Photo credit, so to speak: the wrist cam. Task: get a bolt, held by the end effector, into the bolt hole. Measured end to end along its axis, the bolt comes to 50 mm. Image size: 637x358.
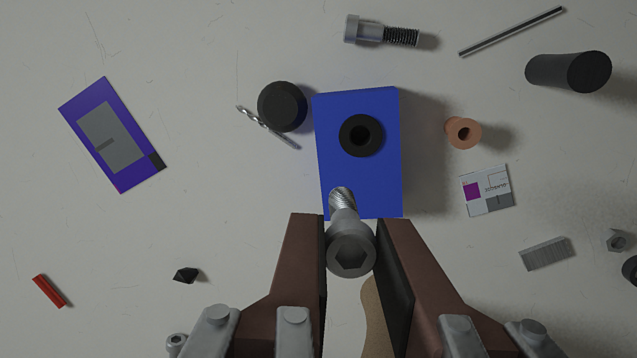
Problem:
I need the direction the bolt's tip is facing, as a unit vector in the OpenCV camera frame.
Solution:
[0.00, -0.33, 0.95]
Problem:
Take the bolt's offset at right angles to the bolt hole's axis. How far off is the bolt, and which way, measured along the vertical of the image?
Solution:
11 mm toward the bottom
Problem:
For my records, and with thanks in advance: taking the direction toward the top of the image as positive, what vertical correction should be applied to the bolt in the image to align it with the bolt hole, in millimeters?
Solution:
+11 mm
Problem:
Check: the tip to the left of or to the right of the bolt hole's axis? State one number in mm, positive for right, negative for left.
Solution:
-8
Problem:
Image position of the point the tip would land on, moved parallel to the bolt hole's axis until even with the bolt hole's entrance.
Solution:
(347, 152)
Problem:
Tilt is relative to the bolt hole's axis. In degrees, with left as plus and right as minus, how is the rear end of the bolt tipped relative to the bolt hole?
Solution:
-7°
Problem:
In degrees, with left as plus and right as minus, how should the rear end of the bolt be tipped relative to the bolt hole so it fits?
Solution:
+7°
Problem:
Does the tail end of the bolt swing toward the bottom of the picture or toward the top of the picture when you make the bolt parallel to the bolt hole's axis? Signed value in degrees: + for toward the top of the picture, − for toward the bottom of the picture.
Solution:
1
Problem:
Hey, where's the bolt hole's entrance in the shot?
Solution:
(360, 136)
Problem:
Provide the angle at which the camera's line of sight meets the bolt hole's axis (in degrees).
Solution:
11
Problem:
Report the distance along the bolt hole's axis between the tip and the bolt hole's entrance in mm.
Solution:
Hard to tell from nearly end-on: about 70 to 96 mm. A look from the side would settle it.
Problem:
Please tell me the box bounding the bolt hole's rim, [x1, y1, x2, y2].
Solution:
[350, 126, 370, 146]
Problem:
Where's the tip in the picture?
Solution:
(341, 197)
